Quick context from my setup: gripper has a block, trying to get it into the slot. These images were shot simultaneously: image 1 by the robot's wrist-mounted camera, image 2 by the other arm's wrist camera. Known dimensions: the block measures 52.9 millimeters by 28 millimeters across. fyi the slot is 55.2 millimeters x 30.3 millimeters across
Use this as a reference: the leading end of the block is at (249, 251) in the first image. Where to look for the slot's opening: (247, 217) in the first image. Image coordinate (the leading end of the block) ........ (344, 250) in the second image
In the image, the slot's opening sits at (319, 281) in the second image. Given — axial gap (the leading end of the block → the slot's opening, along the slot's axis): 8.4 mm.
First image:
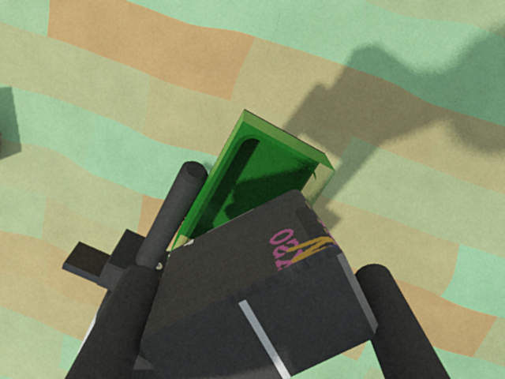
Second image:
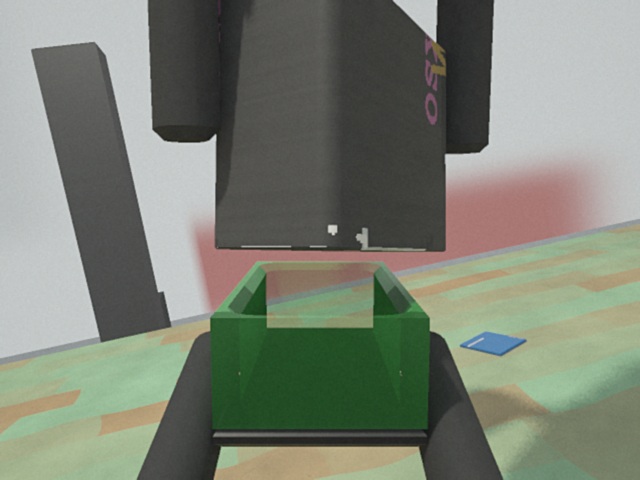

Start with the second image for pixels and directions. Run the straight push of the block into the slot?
Not yet. Tilt the block's back end 8° towards the camera, pivoting on its leading end. Roll it 35° counterclockwise, as seen from its back end. Shift the block 5.5 mm left and 7.9 mm away from the camera. Then guide it straight in.
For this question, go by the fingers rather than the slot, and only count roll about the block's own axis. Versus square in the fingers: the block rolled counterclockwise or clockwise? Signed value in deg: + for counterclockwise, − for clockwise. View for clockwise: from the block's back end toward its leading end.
26
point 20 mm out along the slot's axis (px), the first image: (246, 245)
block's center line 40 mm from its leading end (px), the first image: (258, 316)
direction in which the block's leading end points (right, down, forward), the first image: [-0.07, -0.27, 0.96]
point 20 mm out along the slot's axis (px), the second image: (319, 196)
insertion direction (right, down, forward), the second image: [0.00, 0.99, 0.11]
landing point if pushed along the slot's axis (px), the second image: (344, 289)
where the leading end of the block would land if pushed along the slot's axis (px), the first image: (249, 240)
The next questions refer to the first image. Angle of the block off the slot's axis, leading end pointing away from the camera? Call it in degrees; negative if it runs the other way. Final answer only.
7
